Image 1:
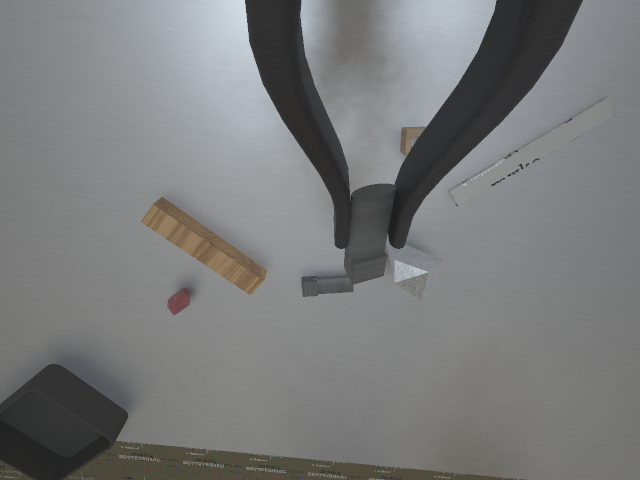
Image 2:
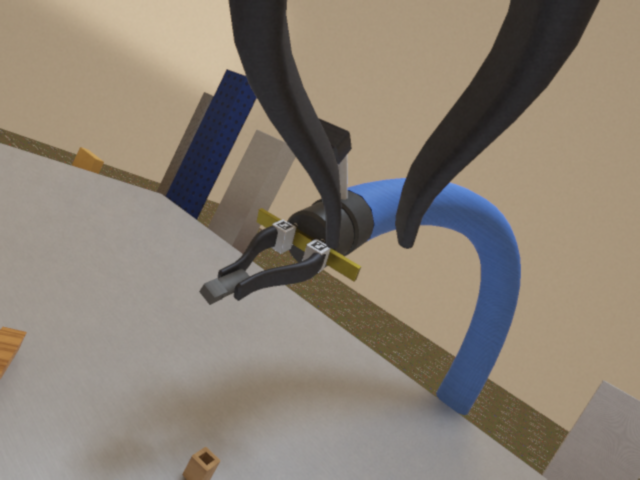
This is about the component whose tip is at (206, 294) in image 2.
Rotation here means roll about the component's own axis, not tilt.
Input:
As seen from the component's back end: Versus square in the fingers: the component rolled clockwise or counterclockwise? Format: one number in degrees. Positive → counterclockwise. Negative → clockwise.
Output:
19
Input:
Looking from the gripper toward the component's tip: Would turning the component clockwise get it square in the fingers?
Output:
yes
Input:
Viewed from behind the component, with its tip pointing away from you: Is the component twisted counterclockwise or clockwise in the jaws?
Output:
counterclockwise
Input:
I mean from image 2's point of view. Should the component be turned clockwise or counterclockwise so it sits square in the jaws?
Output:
counterclockwise
